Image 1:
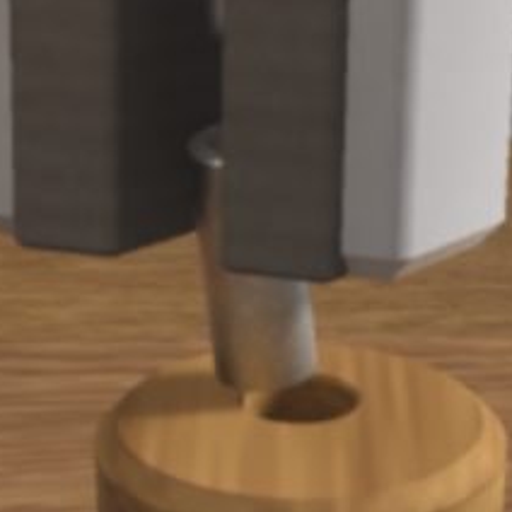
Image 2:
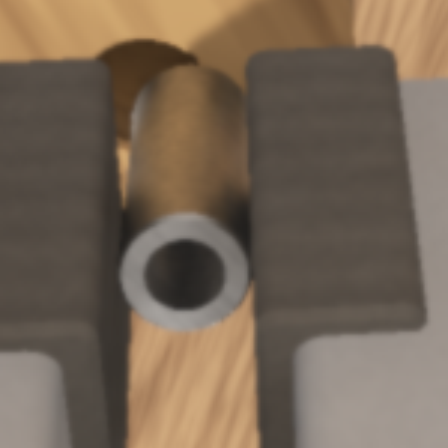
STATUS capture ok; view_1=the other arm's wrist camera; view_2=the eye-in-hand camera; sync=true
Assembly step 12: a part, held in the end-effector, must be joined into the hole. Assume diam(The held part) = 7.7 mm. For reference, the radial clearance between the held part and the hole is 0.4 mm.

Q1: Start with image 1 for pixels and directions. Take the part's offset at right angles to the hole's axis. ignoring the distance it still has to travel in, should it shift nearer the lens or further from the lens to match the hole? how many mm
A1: nearer the lens, 1.9 mm
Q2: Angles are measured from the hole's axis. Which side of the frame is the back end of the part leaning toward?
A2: Left
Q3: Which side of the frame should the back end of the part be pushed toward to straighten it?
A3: Right
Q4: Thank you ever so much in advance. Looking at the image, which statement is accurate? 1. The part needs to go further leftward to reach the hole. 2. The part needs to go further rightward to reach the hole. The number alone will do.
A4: 2
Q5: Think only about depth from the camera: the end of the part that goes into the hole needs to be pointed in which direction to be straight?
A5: Toward the camera
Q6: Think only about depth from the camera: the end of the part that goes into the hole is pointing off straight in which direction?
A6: Away from the camera
